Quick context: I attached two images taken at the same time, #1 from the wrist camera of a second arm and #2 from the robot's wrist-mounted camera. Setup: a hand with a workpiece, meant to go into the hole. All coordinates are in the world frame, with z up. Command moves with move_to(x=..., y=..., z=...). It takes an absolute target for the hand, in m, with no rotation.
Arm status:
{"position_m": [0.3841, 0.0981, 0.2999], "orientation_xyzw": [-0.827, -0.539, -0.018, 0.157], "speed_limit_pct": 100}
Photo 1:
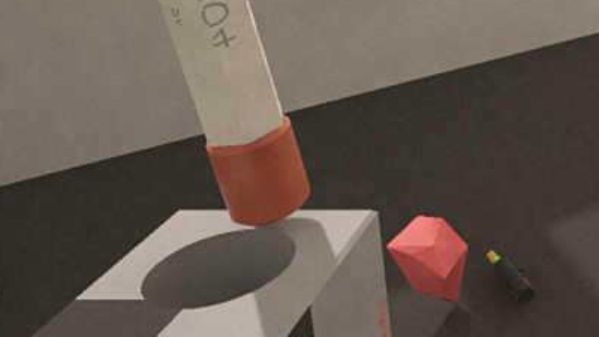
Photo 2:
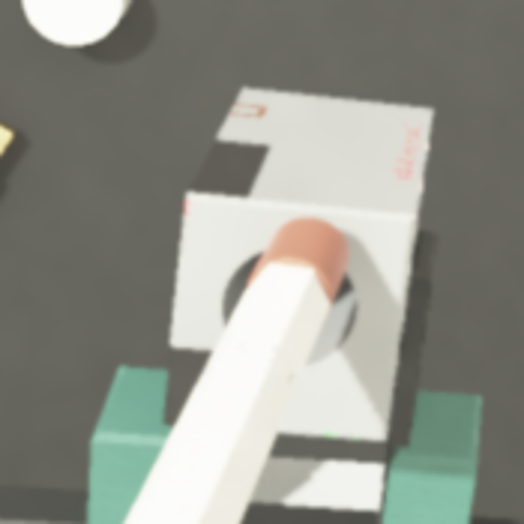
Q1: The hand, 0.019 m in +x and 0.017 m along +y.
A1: move_to(x=0.4031, y=0.1151, z=0.2999)

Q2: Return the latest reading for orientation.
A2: [-0.827, -0.539, -0.018, 0.157]
